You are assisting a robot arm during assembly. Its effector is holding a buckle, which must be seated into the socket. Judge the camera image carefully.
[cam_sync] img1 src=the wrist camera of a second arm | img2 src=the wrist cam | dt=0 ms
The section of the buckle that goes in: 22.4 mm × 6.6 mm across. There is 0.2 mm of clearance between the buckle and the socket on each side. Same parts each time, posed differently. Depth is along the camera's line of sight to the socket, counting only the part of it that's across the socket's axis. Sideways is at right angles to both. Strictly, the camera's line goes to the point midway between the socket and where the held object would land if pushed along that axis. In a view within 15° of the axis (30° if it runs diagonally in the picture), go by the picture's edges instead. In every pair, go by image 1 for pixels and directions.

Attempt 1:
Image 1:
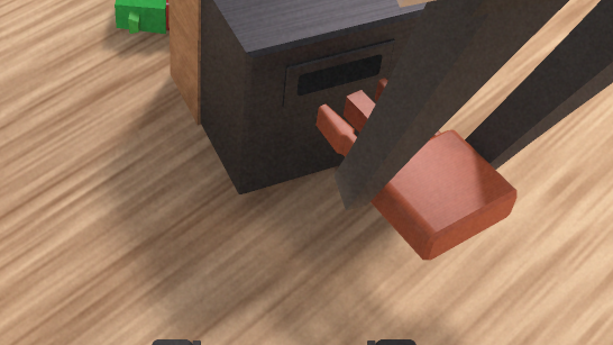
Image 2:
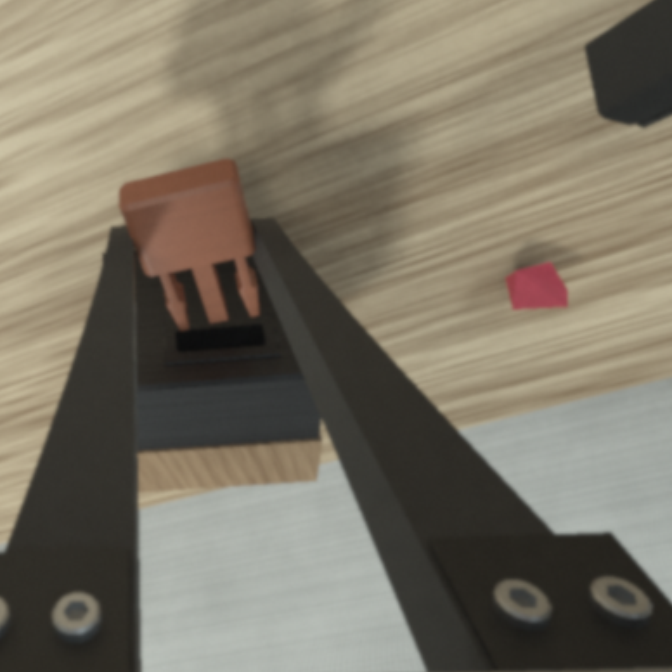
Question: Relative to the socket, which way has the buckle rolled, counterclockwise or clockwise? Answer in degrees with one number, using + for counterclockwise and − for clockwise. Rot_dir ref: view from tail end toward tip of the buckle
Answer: 0
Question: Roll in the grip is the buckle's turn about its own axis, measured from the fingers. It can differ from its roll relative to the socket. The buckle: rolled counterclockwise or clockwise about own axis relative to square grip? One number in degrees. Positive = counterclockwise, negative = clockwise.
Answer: 0
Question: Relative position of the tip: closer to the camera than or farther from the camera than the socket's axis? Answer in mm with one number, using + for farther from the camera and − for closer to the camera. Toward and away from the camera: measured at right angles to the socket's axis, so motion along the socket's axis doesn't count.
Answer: 2.5
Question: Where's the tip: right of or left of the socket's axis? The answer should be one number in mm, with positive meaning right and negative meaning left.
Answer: -1.5

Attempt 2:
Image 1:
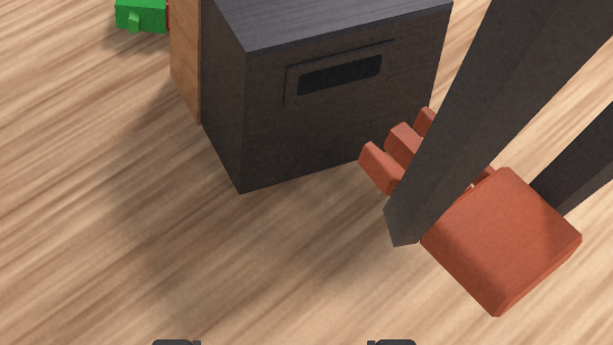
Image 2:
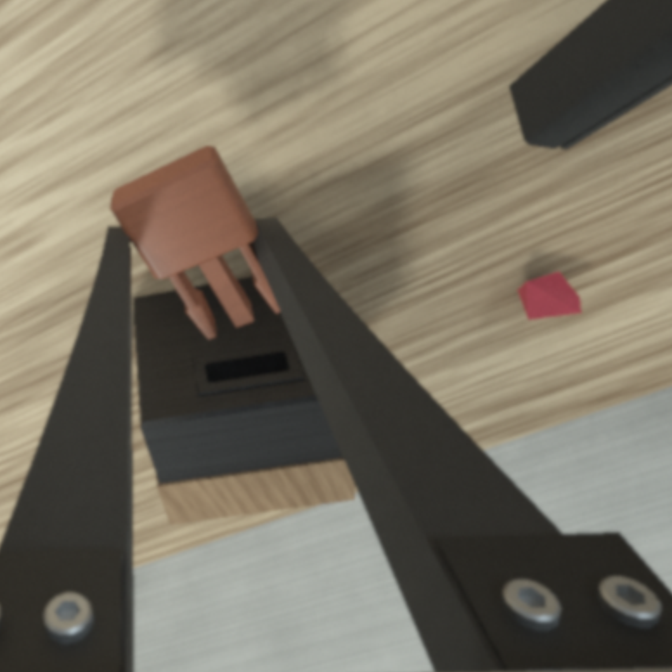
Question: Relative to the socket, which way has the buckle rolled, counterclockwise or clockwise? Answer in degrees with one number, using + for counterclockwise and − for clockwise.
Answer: -2
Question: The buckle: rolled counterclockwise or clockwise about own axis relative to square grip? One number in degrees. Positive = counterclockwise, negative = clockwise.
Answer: -3
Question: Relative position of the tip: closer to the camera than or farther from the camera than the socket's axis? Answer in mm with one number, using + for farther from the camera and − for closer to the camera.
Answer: -5.7

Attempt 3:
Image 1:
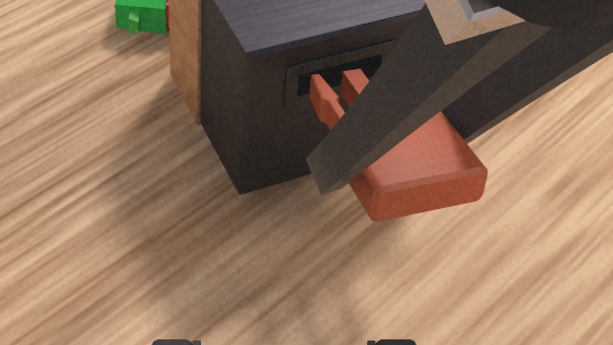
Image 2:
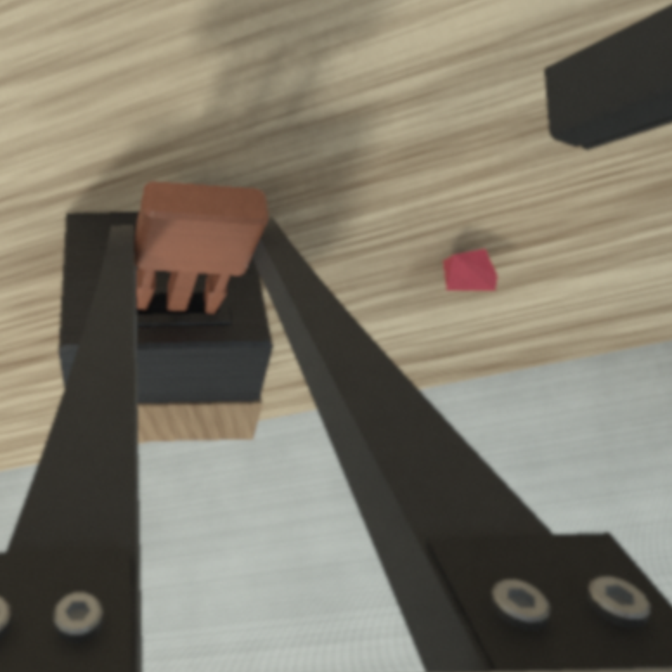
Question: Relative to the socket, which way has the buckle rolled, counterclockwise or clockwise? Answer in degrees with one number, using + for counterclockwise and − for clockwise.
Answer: -2
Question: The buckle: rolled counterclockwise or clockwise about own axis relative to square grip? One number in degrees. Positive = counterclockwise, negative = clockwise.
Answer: -3
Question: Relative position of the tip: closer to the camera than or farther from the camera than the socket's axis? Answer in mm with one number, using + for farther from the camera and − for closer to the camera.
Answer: -1.6
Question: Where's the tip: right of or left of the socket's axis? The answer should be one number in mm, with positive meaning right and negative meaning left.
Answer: 1.1
